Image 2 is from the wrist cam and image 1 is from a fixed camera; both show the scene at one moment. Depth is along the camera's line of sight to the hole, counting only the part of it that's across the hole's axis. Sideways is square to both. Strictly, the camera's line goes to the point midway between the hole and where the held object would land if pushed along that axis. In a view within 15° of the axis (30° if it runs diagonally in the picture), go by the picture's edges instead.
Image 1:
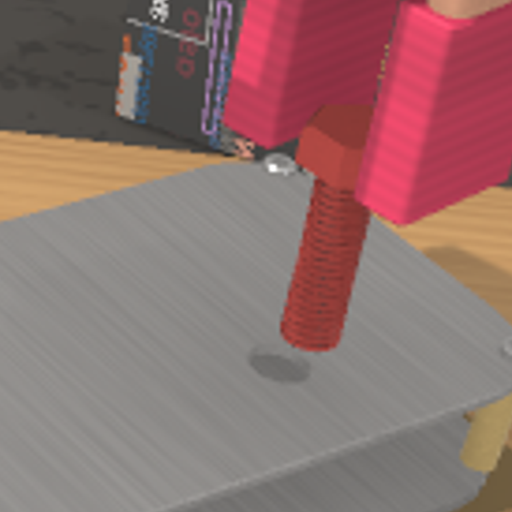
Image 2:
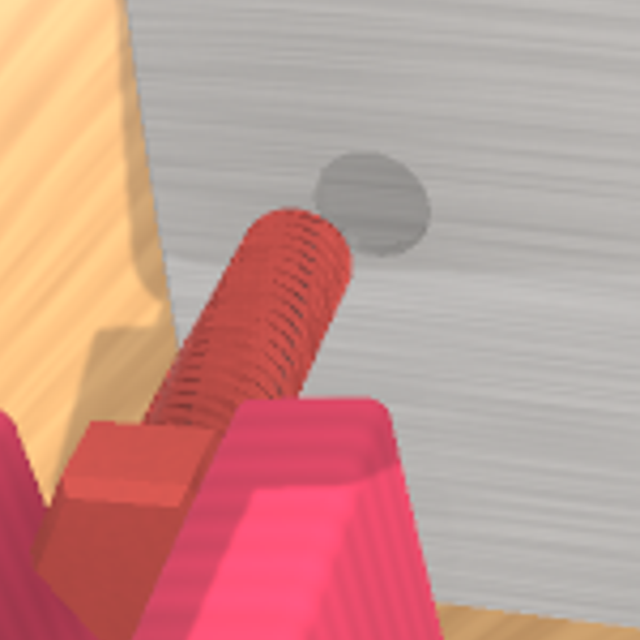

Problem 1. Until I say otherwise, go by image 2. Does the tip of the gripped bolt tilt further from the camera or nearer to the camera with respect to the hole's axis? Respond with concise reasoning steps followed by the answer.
If it were straight, the gripped bolt would be seen about 39° from end-on
It's seen about 37° from end-on
Its back end leans 39 - 37 = 2° nearer to the camera, so its tip points further from the camera
Final answer: further
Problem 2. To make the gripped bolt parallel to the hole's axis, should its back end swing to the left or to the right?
left
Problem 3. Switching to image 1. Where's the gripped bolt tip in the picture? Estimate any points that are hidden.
(309, 336)
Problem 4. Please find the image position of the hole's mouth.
(279, 363)
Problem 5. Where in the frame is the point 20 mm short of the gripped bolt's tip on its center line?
(341, 205)
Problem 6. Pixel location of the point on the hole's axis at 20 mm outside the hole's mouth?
(317, 238)
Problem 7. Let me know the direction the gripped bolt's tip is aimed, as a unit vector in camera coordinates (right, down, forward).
[-0.08, 0.83, 0.56]
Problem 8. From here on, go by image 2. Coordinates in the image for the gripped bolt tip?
(298, 256)
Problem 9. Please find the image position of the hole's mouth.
(371, 205)
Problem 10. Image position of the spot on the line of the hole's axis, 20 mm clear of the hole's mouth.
(275, 381)
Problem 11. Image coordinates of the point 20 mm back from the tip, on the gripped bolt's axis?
(204, 444)
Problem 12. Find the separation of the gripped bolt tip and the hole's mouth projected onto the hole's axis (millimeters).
6.6
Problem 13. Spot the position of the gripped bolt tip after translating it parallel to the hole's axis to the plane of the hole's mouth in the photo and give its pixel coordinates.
(329, 204)
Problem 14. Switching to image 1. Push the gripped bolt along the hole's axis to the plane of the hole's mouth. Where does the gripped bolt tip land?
(296, 376)
